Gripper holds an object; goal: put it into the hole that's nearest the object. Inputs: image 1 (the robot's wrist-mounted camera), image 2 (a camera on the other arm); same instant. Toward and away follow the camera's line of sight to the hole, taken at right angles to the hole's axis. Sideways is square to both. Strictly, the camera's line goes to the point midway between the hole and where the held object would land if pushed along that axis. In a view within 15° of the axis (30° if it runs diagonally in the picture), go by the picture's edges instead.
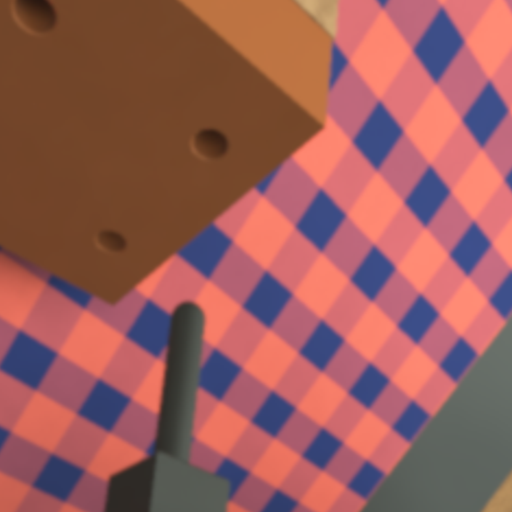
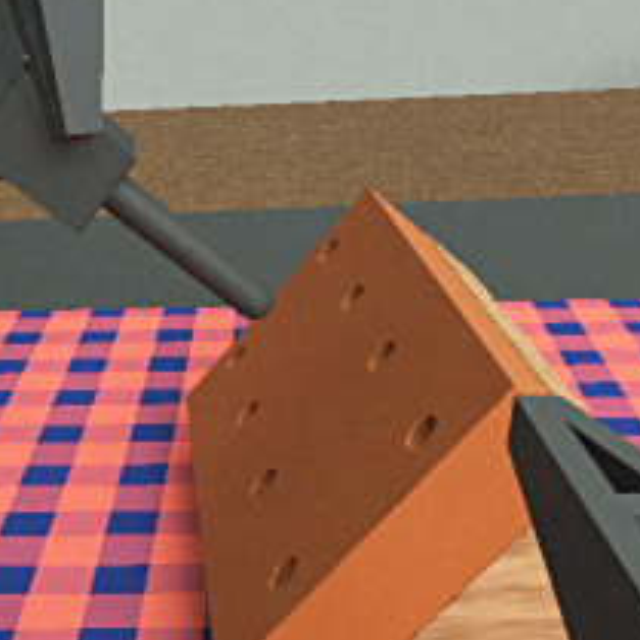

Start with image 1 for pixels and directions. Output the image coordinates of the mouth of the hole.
(210, 145)
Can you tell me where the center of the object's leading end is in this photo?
(190, 304)
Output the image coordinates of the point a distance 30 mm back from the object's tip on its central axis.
(168, 483)
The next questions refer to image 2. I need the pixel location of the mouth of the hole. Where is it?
(421, 431)
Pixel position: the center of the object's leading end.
(269, 312)
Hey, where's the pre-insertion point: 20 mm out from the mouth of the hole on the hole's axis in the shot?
(324, 354)
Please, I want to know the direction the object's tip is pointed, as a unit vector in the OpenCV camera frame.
[0.77, 0.54, 0.34]
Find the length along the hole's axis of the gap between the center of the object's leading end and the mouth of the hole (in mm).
30.6 mm
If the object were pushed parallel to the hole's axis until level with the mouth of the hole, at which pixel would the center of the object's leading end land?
(420, 431)
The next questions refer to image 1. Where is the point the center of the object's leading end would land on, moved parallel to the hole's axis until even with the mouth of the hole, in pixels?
(209, 145)
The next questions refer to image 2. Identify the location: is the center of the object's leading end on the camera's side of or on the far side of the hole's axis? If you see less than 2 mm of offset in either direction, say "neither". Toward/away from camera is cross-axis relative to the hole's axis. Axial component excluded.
neither
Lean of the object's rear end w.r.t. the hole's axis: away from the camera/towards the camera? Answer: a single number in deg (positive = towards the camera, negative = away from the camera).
0
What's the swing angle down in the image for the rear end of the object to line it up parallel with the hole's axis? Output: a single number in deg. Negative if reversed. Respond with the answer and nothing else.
0
